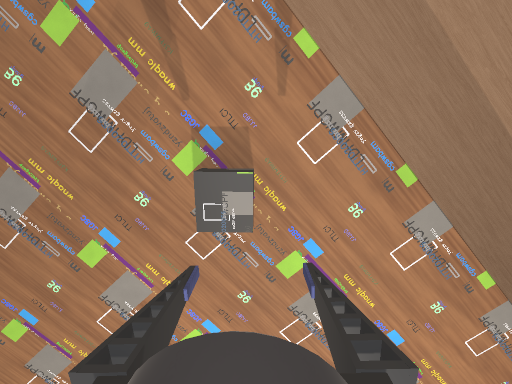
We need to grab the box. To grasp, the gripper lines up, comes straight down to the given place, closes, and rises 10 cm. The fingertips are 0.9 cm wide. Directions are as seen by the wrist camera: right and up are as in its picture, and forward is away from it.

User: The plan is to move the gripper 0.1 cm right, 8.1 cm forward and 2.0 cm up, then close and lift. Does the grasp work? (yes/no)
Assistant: no

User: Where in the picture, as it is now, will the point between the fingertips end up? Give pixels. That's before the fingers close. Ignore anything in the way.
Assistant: [253, 224]

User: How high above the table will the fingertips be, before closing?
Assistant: 0.9 cm

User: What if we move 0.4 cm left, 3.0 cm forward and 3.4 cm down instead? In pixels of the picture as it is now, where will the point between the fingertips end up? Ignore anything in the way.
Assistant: [247, 294]

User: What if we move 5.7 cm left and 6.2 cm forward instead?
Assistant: [198, 246]

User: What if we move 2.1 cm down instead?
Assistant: [250, 297]

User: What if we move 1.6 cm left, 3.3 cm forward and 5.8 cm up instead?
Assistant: [233, 190]
